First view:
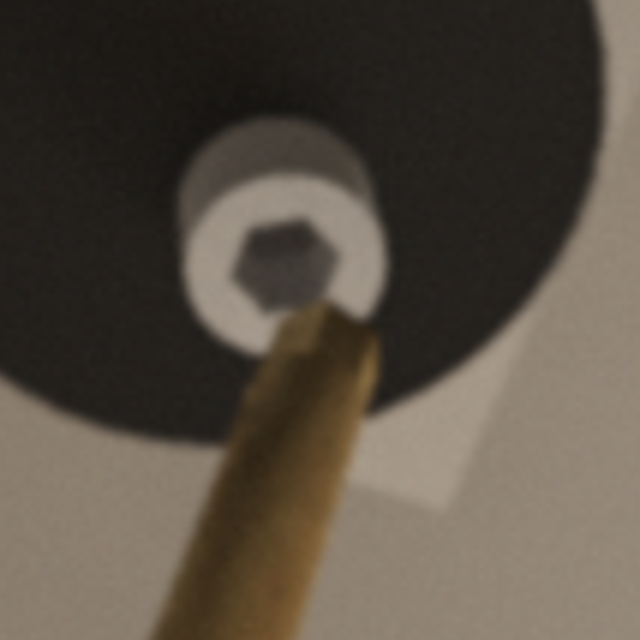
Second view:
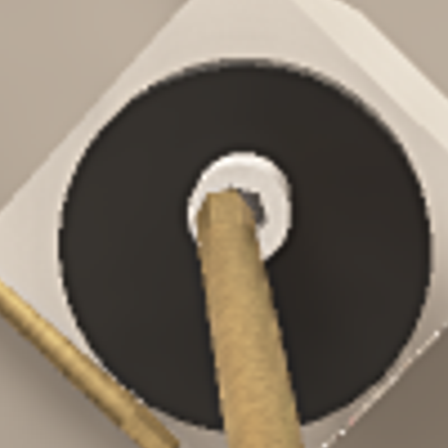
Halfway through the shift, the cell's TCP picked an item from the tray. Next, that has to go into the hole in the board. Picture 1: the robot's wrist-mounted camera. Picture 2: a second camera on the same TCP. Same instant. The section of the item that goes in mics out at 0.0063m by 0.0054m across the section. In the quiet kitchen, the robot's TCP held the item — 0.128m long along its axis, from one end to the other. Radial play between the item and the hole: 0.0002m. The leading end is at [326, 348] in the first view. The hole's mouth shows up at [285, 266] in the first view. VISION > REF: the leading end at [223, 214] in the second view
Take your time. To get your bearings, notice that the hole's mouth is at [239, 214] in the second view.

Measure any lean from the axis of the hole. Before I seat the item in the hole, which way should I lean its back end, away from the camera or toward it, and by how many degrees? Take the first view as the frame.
Away from the camera, by 10 degrees.
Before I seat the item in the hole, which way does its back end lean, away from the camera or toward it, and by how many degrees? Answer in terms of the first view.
Toward the camera, by 10 degrees.
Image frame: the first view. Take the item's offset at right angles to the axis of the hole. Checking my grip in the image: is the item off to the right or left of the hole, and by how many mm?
Right, 1 mm
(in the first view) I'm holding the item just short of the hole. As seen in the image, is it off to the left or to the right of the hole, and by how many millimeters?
To the right, 1 mm
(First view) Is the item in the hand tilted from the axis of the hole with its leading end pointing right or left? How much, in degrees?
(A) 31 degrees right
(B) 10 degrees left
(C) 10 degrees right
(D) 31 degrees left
C
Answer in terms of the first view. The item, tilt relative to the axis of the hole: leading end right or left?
Right
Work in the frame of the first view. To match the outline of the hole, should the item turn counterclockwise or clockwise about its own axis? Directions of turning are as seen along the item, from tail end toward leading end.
Clockwise
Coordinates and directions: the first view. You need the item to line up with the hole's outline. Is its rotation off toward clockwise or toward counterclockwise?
It's off toward counterclockwise.
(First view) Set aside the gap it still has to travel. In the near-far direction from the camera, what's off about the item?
It's too far from the camera.
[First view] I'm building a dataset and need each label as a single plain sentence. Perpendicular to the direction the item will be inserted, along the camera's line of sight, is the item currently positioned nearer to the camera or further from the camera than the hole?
It is positioned further from the camera.
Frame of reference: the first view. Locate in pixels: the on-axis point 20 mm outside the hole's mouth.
[314, 426]
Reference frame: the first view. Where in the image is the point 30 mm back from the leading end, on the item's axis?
[257, 545]
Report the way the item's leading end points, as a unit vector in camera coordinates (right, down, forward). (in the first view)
[0.23, -0.34, 0.91]
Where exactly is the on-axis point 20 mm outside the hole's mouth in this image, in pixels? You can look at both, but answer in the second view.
[227, 246]
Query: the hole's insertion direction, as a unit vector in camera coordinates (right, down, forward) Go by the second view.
[0.00, -0.31, 0.95]
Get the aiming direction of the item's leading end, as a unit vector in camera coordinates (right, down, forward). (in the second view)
[-0.13, -0.49, 0.86]
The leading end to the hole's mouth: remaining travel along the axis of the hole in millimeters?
9 mm
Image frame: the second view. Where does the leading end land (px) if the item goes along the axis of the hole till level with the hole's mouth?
[229, 201]
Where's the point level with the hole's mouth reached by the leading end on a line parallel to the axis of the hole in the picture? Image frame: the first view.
[313, 281]
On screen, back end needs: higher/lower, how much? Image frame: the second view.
Higher, 12°
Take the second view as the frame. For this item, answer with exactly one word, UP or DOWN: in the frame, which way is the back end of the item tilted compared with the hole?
DOWN
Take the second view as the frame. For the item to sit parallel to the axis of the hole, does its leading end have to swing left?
No
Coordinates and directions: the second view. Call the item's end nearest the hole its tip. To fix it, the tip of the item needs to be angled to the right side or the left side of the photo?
It needs to be angled to the right side.
